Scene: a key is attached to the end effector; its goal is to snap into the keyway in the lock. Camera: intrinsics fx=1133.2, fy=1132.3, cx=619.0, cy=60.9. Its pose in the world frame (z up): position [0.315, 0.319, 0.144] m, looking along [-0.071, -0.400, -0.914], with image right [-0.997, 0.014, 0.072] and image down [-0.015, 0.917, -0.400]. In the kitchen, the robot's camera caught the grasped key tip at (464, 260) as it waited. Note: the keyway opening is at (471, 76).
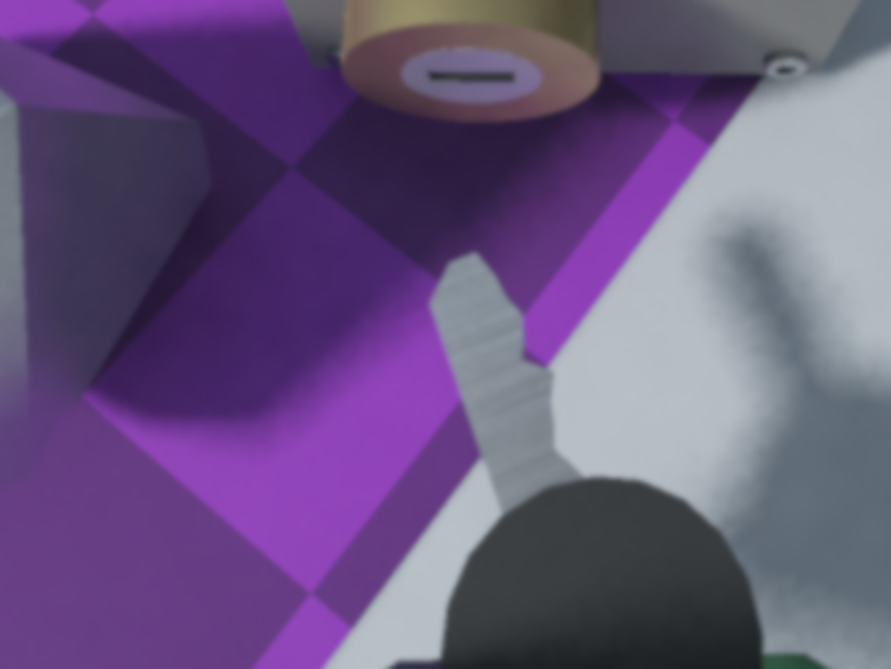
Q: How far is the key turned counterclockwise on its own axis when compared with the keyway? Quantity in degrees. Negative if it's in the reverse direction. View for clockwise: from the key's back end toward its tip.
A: +3
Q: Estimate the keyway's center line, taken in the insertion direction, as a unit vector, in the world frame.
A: [0.00, -1.00, 0.00]
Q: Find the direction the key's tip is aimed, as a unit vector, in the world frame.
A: [0.36, -0.93, -0.01]
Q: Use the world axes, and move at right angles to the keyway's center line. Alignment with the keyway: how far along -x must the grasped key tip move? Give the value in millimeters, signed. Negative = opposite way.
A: -0.1
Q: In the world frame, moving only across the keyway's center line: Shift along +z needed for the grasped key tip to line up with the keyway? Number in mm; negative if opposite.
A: -1.4
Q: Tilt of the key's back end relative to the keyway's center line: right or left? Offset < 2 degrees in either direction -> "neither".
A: right
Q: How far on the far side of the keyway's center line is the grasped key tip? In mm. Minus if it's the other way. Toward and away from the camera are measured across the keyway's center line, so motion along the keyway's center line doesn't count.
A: -1.4
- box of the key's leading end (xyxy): [450, 252, 478, 268]
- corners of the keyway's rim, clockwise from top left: (427, 70), (514, 72), (515, 82), (429, 81)
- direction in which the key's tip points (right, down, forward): [-0.38, -0.86, 0.35]
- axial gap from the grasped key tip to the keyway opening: 20.0 mm
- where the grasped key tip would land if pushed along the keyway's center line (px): (472, 71)
